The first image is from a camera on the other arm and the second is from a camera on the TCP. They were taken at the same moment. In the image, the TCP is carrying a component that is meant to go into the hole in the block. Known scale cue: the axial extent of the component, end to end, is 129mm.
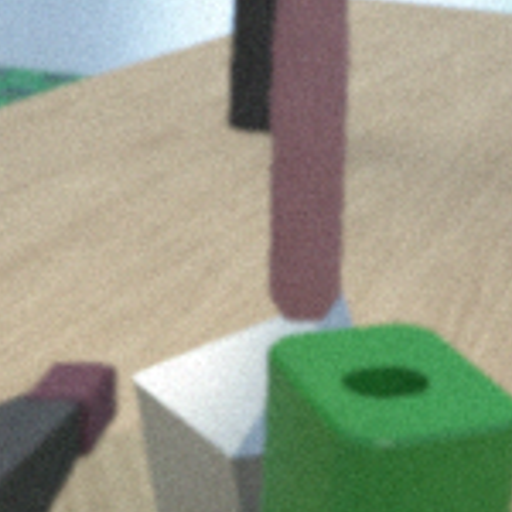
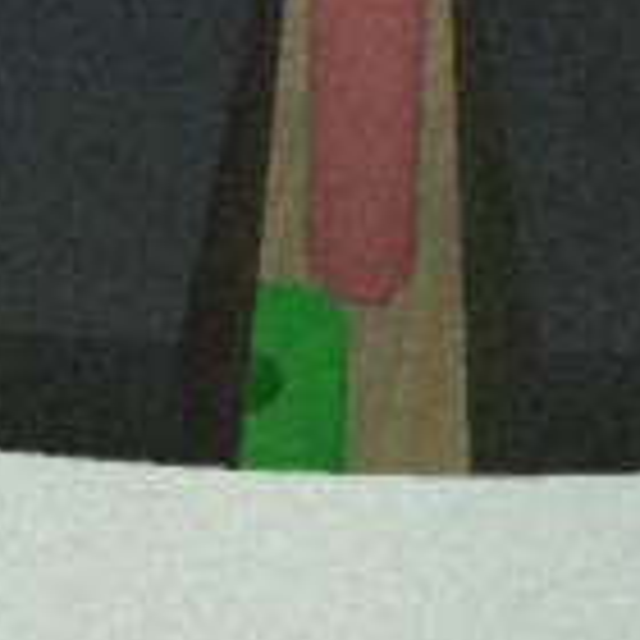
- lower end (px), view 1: (304, 317)
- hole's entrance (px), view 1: (386, 381)
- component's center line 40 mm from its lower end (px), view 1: (310, 73)
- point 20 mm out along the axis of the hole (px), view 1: (395, 273)
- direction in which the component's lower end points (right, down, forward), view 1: [-0.04, 0.96, 0.29]
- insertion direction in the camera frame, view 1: [-0.07, 0.94, 0.35]
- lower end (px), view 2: (358, 290)
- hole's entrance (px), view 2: (213, 379)
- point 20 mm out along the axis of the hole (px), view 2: (208, 245)
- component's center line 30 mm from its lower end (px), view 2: (365, 73)
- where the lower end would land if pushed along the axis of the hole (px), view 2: (356, 382)
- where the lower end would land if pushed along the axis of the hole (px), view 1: (300, 394)
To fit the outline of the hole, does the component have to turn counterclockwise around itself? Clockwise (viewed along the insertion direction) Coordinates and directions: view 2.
yes
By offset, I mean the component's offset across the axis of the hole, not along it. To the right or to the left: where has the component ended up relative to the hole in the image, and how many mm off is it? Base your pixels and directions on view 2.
To the right, 16.2 mm
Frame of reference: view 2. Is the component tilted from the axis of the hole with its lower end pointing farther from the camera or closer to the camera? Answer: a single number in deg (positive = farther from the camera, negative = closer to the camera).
4
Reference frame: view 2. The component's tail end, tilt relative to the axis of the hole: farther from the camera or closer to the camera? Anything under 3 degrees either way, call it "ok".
closer
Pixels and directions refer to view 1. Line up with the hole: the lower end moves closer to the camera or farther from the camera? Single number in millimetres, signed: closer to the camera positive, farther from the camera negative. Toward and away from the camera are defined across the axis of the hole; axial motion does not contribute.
-7.3
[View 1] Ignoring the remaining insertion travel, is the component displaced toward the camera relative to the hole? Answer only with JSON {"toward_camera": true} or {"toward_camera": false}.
{"toward_camera": true}
